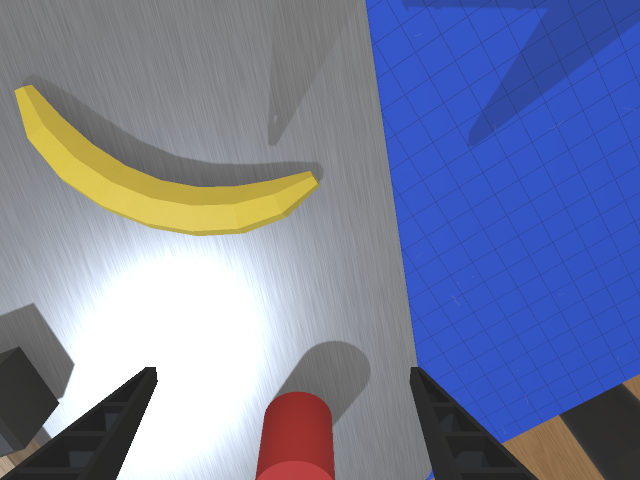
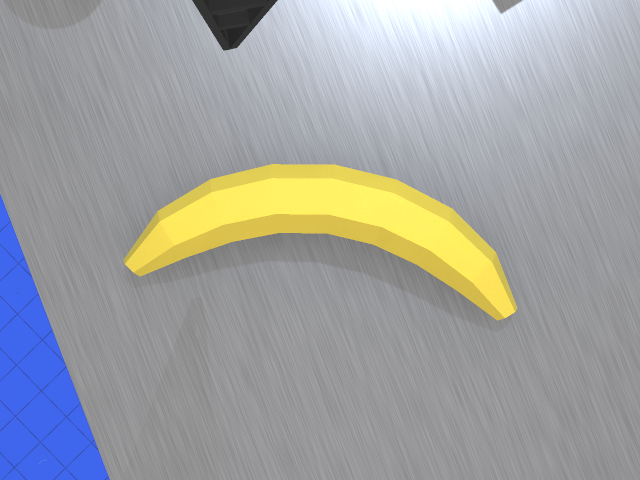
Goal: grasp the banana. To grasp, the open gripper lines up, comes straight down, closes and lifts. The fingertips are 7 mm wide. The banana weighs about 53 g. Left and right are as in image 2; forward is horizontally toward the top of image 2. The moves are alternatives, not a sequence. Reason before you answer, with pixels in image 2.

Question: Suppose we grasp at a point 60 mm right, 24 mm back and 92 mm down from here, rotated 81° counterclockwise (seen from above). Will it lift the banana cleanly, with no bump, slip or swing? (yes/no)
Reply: Open fingertips: (290, 72) and (292, 312)
Their height above the table: 7 mm
Way in: clear.
The fingers overlap it by 16 mm from their tips.
Width at the pads: 26 mm
Once gripped, the pads press on it head-on.
Weight: about 53 g
Center of mass: (328, 221), 17 mm horizontally from the middle of where it's gripped
The pads can hold that.
Answer: yes

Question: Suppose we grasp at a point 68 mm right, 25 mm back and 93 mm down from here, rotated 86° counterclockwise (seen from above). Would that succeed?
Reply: Open fingertips: (298, 74) and (324, 312)
Their height above the table: 7 mm
Way in: clear.
The fingers overlap it by 16 mm from their tips.
Width at the pads: 27 mm
Once gripped, the pads press on it about 5° from head-on.
Weight: about 53 g
Center of mass: (328, 221), 10 mm horizontally from the middle of where it's gripped
The pads can hold that.
Answer: Yes.

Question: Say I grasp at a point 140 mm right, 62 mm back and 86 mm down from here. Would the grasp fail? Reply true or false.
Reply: Open fingertips: (380, 311) and (623, 268)
Their height above the table: 14 mm
Way in: clear.
The fingers overlap it by 3 mm from their tips.
They meet a corner or a slope.
That's too steep for friction to hold.
Answer: true

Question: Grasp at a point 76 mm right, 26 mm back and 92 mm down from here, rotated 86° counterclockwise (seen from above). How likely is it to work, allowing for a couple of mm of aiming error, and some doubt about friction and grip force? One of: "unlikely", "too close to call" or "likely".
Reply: Open fingertips: (317, 76) and (343, 314)
Their height above the table: 8 mm
Way in: clear.
The fingers overlap it by 15 mm from their tips.
Width at the pads: 28 mm
Once gripped, the pads press on it about 10° from head-on.
Weight: about 53 g
Center of mass: (328, 221), 9 mm horizontally from the middle of where it's gripped
The pads can hold that.
Answer: likely

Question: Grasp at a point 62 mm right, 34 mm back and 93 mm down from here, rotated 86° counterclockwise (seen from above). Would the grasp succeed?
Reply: Open fingertips: (283, 98) and (309, 336)
Their height above the table: 7 mm
Way in: clear.
The fingers overlap it by 16 mm from their tips.
Width at the pads: 27 mm
Once gripped, the pads press on it head-on.
Weight: about 53 g
Center of mass: (328, 221), 15 mm horizontally from the middle of where it's gripped
The pads can hold that.
Answer: Yes.
